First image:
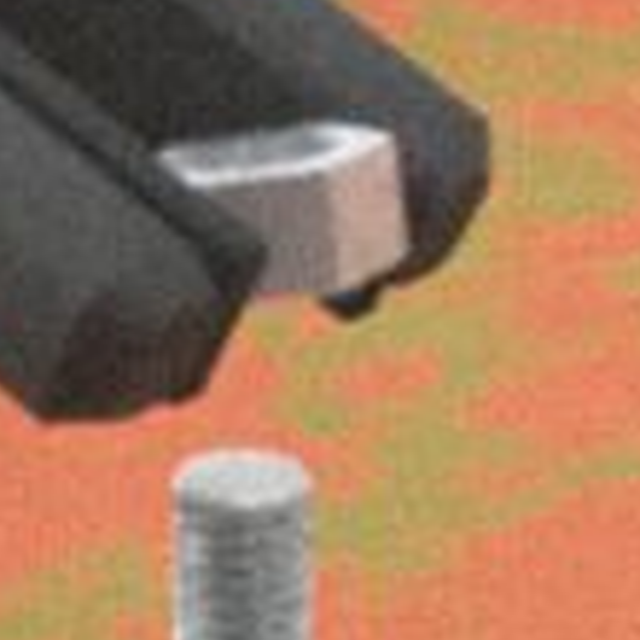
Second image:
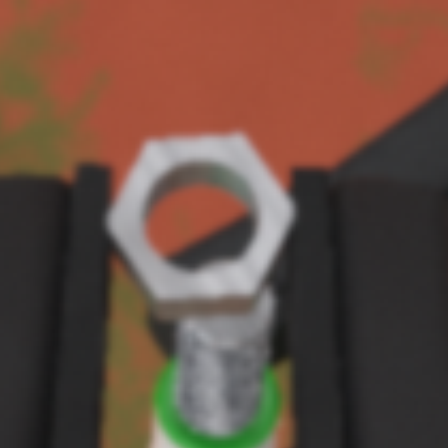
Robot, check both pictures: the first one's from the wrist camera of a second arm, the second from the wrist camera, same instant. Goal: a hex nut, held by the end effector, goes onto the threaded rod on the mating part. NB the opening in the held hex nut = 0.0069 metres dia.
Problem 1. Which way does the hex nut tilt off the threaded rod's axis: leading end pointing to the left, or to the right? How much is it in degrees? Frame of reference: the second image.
Right, 1°
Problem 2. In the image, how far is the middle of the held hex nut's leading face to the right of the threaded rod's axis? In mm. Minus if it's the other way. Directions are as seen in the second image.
-1.9
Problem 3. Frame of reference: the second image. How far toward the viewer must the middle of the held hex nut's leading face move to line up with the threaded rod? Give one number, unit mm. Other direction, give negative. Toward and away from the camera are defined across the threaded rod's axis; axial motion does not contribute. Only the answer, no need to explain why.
0.1
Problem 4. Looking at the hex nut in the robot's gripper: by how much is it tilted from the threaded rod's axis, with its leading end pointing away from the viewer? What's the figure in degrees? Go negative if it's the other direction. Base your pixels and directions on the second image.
10
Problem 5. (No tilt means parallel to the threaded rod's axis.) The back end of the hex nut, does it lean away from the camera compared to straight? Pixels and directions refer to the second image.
No
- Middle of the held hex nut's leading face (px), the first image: (272, 276)
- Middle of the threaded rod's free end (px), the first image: (242, 474)
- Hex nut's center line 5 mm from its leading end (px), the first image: (257, 156)
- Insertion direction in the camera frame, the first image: [0.00, 0.89, 0.46]
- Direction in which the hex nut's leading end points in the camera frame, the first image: [0.13, 0.93, 0.35]
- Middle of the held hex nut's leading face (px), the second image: (200, 240)
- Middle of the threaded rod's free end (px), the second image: (227, 301)
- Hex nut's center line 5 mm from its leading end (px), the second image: (200, 216)
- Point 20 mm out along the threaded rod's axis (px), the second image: (241, 152)
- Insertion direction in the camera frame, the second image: [-0.06, 0.52, 0.85]
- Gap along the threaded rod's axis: 8.1 mm
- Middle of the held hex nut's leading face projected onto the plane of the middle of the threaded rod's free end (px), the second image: (196, 297)
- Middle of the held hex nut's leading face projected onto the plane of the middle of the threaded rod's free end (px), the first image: (272, 461)
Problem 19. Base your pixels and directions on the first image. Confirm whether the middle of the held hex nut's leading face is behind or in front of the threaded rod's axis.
Behind
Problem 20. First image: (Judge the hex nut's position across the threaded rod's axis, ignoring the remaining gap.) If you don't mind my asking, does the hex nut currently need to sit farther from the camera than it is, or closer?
closer
